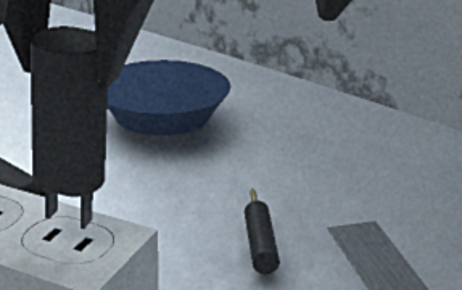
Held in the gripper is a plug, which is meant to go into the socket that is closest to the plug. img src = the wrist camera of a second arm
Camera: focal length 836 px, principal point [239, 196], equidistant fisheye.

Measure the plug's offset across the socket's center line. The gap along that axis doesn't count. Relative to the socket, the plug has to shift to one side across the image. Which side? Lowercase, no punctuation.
left
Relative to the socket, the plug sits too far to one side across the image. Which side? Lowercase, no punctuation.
right
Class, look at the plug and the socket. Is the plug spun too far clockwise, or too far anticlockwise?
anticlockwise
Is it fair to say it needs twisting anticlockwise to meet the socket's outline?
No
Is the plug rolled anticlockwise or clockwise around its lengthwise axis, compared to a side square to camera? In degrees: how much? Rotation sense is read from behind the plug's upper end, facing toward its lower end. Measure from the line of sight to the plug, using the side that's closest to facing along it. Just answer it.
27 deg clockwise
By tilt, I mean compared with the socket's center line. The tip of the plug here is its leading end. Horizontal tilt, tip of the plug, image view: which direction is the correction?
Right
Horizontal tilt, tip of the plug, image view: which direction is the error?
Left
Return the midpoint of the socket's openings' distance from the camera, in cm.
28.4 cm
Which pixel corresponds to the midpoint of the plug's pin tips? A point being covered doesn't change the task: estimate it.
[69, 219]
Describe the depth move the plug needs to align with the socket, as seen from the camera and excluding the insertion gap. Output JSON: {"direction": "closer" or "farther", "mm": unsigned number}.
{"direction": "farther", "mm": 4.4}
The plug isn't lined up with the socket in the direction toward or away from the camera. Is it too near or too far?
Too near
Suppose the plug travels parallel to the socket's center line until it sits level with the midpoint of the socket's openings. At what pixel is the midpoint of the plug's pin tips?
[71, 246]
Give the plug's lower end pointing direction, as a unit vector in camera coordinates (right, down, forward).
[-0.11, 0.84, 0.53]
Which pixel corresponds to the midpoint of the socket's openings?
[67, 239]
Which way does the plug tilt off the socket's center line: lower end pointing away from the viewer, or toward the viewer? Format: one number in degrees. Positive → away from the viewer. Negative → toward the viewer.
3
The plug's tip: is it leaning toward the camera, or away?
away
